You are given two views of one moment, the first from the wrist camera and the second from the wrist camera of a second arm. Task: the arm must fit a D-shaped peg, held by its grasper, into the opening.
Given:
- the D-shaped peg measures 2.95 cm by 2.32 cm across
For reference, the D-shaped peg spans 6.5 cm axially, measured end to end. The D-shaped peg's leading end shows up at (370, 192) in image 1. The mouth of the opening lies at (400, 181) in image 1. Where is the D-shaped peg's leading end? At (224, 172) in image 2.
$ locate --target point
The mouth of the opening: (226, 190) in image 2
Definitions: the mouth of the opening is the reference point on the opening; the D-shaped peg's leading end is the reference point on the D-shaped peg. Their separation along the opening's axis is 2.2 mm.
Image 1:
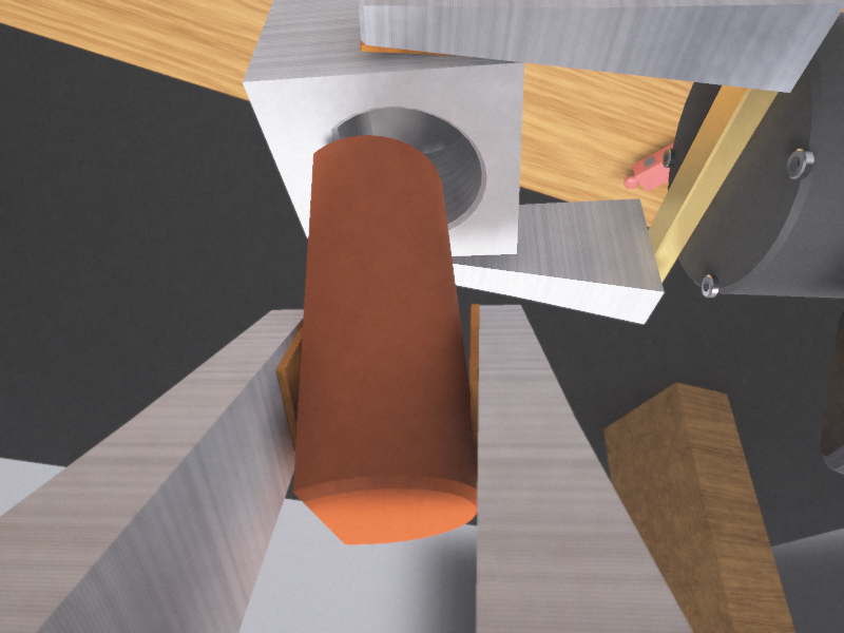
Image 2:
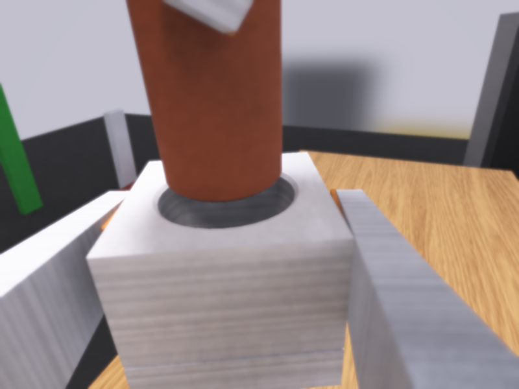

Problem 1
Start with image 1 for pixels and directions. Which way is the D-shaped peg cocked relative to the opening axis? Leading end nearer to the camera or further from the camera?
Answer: Further
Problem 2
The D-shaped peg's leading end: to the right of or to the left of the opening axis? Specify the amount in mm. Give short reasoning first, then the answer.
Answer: Leading end at (370, 192), opening at (400, 181)
Gap along the axis ≈ 2.2 mm
Pushed straight in, it lands at (371, 184)
Its miss has a component of 28.8 px to the left
Scale that way ≈ 4.92 px/mm
Offset = 28.8 / 4.92 = 5.9 mm
=> Left, 5.9 mm
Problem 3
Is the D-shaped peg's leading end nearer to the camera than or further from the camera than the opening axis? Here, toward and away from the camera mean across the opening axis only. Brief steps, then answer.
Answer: Image 1: leading end at (370, 192), opening at (400, 181)
Image 2: leading end at (224, 172), opening at (226, 190)
Let g be the gap along the axis, d the offset away from image 1's camera, and s the offset to the right in image 1
s ≈ -5.8 mm
In image 1 it looks 2.8 mm out along the axis: 0.68 g + 0.73 d + 0.03 s = 2.8
In image 2 it looks -0.1 mm across the axis (right is positive): -0.95 d - 0.32 s = -0.1
Solving: g = 2.2 mm, d = 2.1 mm
=> Further
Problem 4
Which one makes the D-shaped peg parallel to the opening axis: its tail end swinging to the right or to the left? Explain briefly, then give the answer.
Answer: Leading end at (370, 192)
50 mm back along its center line: (376, 419)
If it were straight, that would be at (337, 422)
The difference has a component of 37.7 px to the right
At about 6.58 px/mm, that's 37.7 / 6.58 = 5.7 mm
Its tail end leans asin(5.7 / 50) = 7° that way, so its leading end points to the left
=> Left
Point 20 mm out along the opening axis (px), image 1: (393, 256)
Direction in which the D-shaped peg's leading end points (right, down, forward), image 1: [-0.08, -0.82, 0.56]
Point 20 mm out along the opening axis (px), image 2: (218, 107)
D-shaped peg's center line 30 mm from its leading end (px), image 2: (210, 47)
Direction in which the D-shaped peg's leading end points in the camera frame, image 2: [0.03, 0.84, 0.55]
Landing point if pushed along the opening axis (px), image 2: (225, 180)
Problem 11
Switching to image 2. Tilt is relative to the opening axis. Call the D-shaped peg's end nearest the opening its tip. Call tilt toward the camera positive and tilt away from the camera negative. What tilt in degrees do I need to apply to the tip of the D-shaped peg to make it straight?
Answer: +7°
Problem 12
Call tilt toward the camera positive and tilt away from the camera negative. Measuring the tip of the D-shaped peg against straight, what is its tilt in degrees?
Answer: -7°
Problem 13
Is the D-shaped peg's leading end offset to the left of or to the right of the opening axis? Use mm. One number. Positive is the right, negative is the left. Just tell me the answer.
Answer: 0.0
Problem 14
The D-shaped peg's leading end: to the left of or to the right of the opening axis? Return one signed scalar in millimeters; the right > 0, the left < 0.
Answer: 0.0
